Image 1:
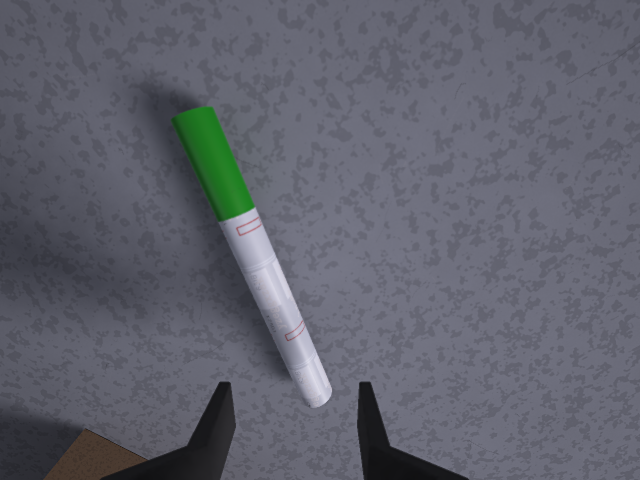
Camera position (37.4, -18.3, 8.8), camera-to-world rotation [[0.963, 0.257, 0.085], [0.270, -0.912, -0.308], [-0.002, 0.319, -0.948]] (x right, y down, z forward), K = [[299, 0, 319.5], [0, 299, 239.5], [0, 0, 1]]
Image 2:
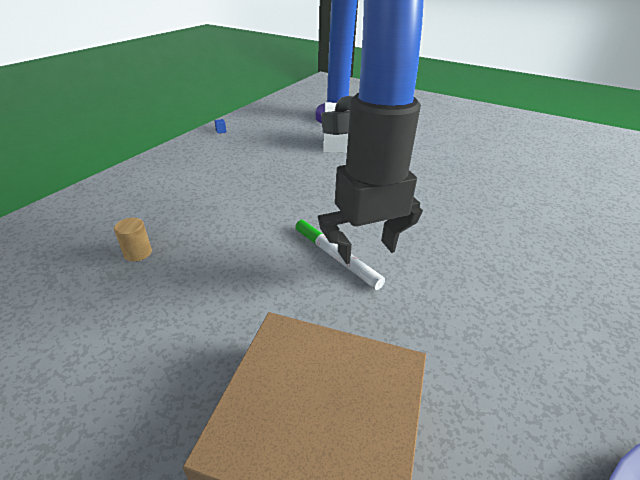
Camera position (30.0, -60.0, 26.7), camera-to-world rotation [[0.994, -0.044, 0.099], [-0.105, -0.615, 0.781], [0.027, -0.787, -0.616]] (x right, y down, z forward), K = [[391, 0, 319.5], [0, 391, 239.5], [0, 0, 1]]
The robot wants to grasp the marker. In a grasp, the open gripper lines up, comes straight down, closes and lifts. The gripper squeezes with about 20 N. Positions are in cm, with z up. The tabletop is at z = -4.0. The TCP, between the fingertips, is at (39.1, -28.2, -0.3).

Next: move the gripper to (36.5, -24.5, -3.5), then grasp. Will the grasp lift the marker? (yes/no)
yes

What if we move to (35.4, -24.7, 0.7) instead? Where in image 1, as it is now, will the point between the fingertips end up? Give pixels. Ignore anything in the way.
(205, 327)

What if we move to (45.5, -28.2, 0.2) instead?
(451, 449)
